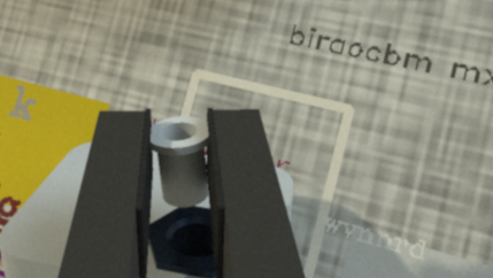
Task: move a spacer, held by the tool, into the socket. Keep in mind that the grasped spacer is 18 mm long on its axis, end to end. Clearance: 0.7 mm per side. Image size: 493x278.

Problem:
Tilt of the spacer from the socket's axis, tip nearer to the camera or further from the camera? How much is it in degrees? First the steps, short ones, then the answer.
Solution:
If it were straight, the spacer would be seen about 55° from end-on
It's seen about 56° from end-on
Its back end leans 56 - 55 = 1° further from the camera, so its tip points nearer to the camera
Answer: Nearer, 1°
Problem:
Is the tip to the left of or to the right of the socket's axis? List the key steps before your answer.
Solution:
Tip at (185, 193), socket at (196, 235)
Gap along the axis ≈ 9.9 mm
Pushed straight in, it lands at (185, 225)
Its miss has a component of 11.2 px to the left
Scale that way ≈ 3.96 px/mm
Offset = 11.2 / 3.96 = 2.8 mm
Answer: Left
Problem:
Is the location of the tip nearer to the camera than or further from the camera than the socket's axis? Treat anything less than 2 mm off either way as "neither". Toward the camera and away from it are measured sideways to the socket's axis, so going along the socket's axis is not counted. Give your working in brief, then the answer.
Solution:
Tip at (185, 193), socket at (196, 235)
Gap along the axis ≈ 9.9 mm
Pushed straight in, it lands at (185, 225)
Its miss has a component of 10.4 px further from the camera
Scale that way ≈ 2.55 px/mm
Offset = 10.4 / 2.55 = 4.1 mm
Answer: Further
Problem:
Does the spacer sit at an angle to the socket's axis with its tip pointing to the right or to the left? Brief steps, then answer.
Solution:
Tip at (185, 193)
10 mm back along its center line: (181, 159)
If it were straight, that would be at (185, 159)
The difference has a component of 3.4 px to the left
At about 4.15 px/mm, that's 3.4 / 4.15 = 0.8 mm
Its back end leans asin(0.8 / 10) = 5° that way, so its tip points to the right
Answer: Right
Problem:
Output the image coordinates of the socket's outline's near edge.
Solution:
(197, 253)
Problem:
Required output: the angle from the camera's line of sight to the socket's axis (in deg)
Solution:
51°
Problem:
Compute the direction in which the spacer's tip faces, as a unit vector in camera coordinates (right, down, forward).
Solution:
[0.09, 0.90, 0.42]
